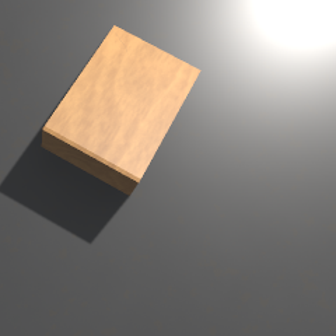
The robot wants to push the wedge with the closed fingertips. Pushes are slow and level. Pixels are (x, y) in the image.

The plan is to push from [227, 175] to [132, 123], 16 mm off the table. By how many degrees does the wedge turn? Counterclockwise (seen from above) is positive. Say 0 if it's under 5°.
0
